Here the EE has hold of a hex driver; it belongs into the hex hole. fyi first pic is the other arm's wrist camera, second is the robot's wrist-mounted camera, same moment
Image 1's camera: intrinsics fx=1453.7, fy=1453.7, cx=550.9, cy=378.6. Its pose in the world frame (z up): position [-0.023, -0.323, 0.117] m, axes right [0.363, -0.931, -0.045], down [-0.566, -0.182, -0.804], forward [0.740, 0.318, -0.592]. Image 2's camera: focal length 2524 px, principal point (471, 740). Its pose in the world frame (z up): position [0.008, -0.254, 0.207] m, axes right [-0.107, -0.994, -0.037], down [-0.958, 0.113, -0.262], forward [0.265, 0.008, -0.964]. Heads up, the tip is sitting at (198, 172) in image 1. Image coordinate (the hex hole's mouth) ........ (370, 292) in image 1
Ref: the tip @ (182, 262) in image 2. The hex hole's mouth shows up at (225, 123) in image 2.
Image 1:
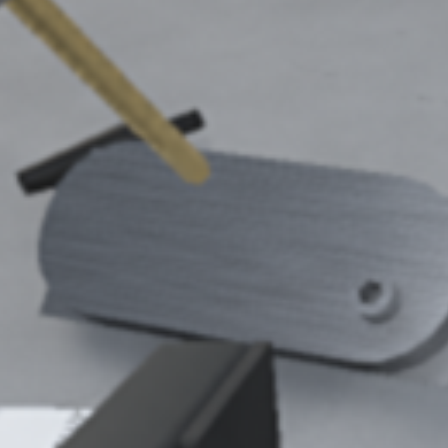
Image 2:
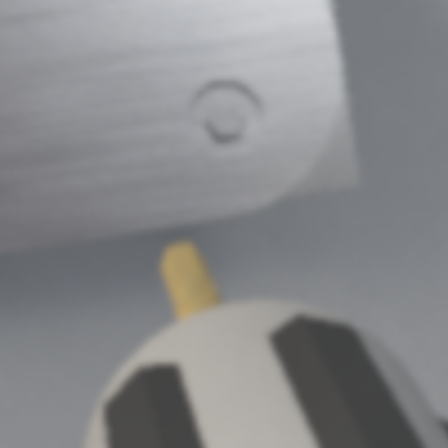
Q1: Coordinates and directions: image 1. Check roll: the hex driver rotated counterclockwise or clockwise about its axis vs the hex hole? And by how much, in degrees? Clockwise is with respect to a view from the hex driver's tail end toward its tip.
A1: Hard to tell from this view: probably between 24° clockwise and 6° counterclockwise. A closer look or another angle would help.
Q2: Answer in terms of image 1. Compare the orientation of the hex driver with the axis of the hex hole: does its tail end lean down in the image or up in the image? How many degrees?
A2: down, 3°
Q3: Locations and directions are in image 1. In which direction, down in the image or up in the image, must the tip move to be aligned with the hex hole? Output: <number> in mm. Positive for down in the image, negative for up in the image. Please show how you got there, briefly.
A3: Tip at (198, 172), hex hole at (370, 292)
Gap along the axis ≈ 43.9 mm
Pushed straight in, it lands at (352, 304)
Its miss has a component of 10.4 px down in the image
Scale that way ≈ 7.1 px/mm
Offset = 10.4 / 7.1 = 1.5 mm
Answer: -1.5
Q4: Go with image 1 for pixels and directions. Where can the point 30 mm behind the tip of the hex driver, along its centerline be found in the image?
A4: (70, 44)
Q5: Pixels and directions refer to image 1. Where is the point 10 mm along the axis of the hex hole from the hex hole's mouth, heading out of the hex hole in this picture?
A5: (342, 267)
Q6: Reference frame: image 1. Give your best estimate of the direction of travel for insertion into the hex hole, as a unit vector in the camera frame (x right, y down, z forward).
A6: [0.24, 0.27, 0.93]
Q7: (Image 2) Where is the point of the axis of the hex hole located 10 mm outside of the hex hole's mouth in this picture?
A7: (221, 144)
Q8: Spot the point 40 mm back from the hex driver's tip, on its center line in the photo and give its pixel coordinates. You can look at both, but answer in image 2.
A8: (241, 419)
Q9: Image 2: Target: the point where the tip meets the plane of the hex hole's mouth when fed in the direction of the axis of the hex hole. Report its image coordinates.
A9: (205, 150)
